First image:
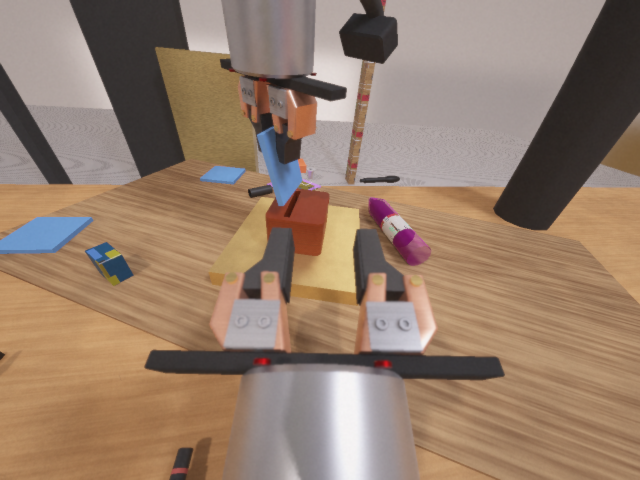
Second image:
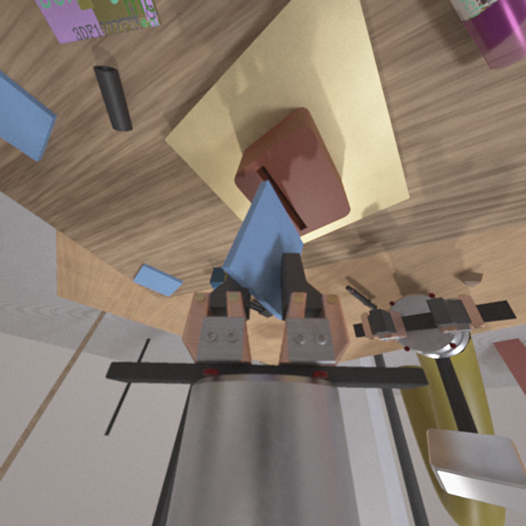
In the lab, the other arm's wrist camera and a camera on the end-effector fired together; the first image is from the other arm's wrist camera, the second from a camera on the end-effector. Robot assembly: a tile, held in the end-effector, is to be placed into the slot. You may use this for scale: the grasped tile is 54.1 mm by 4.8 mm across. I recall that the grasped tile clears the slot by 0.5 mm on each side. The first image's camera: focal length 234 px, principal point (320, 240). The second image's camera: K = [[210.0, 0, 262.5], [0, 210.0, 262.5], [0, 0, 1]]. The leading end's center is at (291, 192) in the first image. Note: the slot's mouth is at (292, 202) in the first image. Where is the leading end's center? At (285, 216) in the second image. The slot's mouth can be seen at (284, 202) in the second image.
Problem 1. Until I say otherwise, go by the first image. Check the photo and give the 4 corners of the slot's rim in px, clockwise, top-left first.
(295, 190), (300, 191), (289, 217), (283, 216)
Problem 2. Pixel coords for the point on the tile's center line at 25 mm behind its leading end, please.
(284, 166)
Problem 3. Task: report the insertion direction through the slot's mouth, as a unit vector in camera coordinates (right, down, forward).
[-0.08, 0.79, 0.60]
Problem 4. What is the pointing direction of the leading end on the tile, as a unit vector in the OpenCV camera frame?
[0.17, 0.80, 0.57]
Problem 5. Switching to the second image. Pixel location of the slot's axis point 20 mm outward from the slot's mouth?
(283, 220)
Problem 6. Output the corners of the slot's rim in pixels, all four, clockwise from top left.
(255, 171), (263, 165), (307, 227), (300, 230)
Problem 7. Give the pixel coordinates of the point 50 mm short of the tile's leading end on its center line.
(262, 283)
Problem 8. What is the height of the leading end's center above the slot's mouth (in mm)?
12.2 mm
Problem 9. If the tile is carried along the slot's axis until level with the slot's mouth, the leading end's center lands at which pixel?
(285, 205)
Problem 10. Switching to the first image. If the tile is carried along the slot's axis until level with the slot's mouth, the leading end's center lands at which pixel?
(291, 203)
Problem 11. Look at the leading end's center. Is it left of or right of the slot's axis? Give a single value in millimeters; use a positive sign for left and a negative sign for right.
1.2
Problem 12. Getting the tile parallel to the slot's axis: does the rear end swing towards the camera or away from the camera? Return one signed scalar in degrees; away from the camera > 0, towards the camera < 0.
-3.2
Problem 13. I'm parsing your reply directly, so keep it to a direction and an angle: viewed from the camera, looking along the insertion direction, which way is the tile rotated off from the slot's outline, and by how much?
clockwise 7.4°
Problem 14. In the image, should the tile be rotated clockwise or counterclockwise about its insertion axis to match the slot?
counterclockwise
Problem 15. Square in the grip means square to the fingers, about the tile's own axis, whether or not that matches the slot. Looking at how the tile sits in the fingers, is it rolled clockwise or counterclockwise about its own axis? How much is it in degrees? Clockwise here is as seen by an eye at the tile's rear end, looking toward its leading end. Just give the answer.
counterclockwise, 30.2°
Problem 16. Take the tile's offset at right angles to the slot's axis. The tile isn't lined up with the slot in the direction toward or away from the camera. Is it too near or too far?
Too near
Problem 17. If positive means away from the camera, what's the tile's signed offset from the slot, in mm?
-2.2 mm
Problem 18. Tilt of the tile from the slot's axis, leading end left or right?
right
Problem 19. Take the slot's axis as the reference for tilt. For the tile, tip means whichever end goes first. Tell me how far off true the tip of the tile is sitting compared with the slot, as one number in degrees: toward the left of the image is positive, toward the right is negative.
-14.0°
